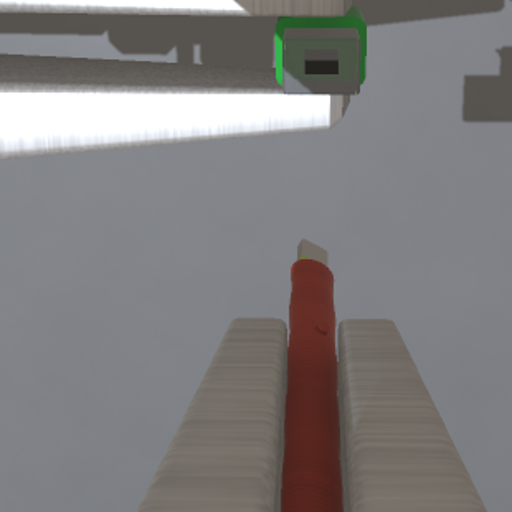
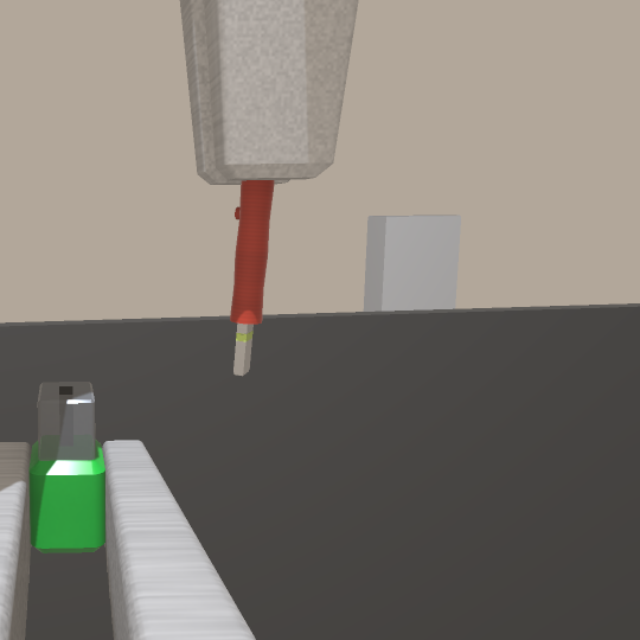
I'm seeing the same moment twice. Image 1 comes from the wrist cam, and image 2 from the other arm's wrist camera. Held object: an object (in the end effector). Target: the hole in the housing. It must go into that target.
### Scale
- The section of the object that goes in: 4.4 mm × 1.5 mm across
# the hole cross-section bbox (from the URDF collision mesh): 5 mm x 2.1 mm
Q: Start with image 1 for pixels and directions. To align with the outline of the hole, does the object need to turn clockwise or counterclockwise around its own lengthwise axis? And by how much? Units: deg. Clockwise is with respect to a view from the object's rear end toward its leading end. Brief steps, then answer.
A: Across its leading end, its midline runs from (301, 241) to (323, 253)
Matched to the hole, that would run from (299, 247) to (325, 247)
So it's rolled about 29° clockwise
Final answer: counterclockwise, 29 degrees
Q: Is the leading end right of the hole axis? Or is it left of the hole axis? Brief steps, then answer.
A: Leading end at (312, 247), hole at (321, 67)
Gap along the axis ≈ 2.7 mm
Pushed straight in, it lands at (312, 240)
Its miss has a component of 10.9 px left
Scale that way ≈ 6.59 px/mm
Offset = 10.9 / 6.59 = 1.7 mm
Final answer: left
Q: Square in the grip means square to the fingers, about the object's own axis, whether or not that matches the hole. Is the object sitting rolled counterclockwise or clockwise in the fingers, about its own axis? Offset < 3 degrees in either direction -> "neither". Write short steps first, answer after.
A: Across its leading end, its midline runs from (301, 241) to (323, 253)
Square in the fingers, that would run from (299, 247) to (325, 247)
So it's rolled about 29° clockwise
Final answer: clockwise
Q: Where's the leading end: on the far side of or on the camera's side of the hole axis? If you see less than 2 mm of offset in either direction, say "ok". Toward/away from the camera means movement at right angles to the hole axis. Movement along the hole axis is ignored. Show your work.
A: Image 1: leading end at (312, 247), hole at (321, 67)
Image 2: leading end at (241, 373), hole at (66, 390)
Let g be the gap along the axis, d the offset away from image 1's camera, and s the offset to the right in image 1
s ≈ -1.7 mm
In image 1 it looks 27.4 mm out along the axis: 0.22 g + 0.98 d + 0.03 s = 27.4
In image 2 it looks 2.3 mm out along the axis: 0.96 g + 0.27 s = 2.3
Solving: g = 2.9 mm, d = 27.4 mm
Final answer: far side
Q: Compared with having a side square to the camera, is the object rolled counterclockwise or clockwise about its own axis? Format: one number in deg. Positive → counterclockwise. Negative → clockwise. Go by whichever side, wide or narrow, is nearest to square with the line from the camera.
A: -29
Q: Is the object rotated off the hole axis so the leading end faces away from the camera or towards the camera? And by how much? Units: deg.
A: towards, 4 degrees
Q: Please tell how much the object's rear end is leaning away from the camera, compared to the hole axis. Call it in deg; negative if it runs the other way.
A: 4
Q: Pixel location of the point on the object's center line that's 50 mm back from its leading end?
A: (312, 494)
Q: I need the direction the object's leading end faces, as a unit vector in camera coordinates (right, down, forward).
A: [0.02, -0.30, 0.95]
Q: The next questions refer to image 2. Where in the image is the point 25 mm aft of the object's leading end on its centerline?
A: (255, 212)
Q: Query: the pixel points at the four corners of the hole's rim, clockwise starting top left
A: (59, 386), (72, 386), (73, 394), (59, 394)
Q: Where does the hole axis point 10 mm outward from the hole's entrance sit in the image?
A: (65, 328)
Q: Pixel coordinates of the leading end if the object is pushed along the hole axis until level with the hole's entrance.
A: (241, 390)
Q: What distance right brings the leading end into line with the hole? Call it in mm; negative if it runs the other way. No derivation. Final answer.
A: -27.4
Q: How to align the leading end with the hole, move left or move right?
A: left
